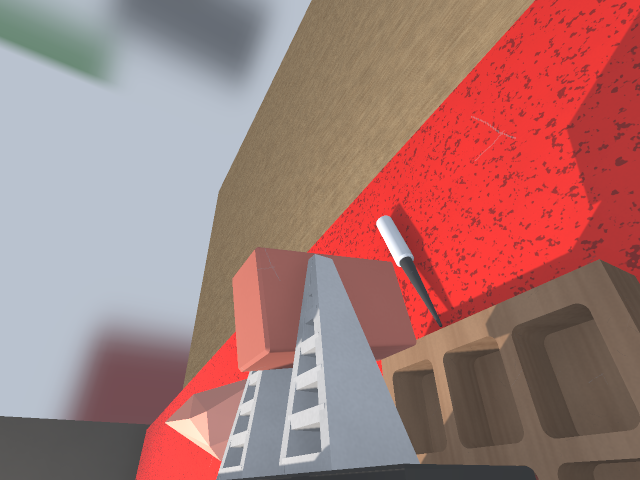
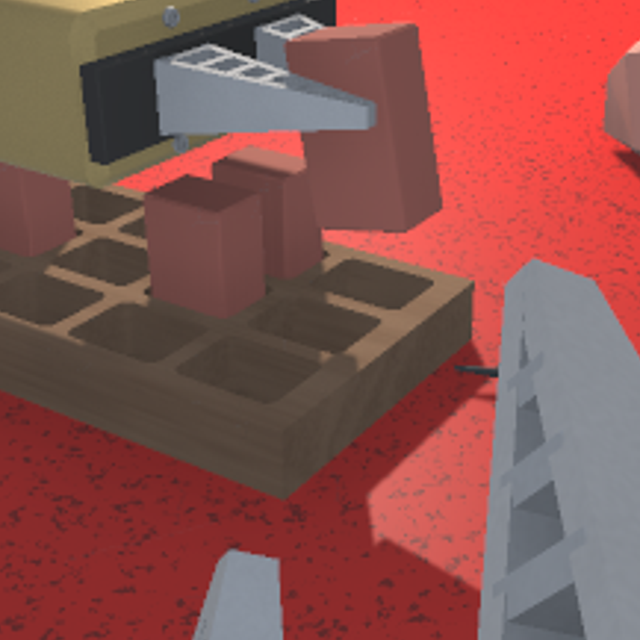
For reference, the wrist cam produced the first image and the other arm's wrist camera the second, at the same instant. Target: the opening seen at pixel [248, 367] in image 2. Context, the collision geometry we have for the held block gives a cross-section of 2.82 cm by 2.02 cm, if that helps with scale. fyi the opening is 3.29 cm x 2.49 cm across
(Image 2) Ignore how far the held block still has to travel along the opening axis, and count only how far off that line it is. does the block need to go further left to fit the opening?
yes

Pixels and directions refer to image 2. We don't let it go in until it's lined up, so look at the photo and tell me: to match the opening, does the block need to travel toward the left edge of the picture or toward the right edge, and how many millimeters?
Toward the left edge, 36 mm

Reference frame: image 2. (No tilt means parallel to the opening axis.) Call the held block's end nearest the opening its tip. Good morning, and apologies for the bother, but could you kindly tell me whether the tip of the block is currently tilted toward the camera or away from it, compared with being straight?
Toward

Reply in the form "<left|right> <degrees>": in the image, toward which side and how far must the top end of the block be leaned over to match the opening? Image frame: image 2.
right 9

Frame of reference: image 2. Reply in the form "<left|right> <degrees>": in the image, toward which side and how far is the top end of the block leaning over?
left 9

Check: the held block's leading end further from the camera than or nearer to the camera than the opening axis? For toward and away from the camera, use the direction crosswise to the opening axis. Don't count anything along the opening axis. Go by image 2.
further
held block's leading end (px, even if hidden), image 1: x=385, y=311
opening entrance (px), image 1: x=565, y=369
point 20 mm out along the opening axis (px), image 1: x=521, y=359
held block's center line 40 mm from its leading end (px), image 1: x=277, y=309
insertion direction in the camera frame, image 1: [0.86, 0.28, 0.42]
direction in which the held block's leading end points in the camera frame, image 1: [0.85, 0.11, 0.52]
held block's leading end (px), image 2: x=380, y=219
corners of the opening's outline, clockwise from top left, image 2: x=169, y=371, x=229, y=333, x=326, y=364, x=270, y=406
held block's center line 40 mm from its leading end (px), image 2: x=356, y=68
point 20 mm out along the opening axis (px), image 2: x=245, y=300
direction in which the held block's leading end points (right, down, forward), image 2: [0.14, 0.92, 0.38]
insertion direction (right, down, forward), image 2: [-0.03, 0.88, 0.47]
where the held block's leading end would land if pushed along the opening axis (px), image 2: x=379, y=342
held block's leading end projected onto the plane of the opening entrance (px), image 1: x=462, y=330
